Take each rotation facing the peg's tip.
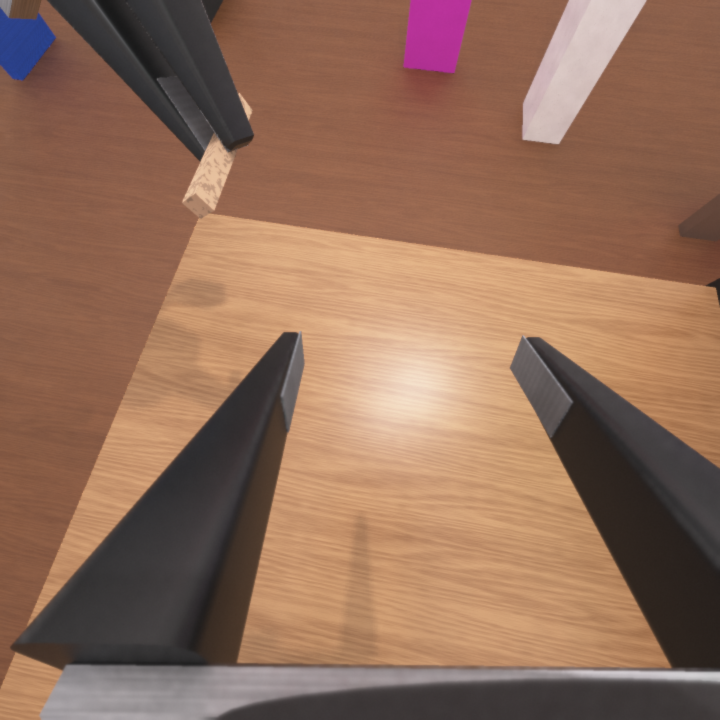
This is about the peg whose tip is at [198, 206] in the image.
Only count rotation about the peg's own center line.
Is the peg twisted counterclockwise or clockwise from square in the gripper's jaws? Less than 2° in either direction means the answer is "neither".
Clockwise
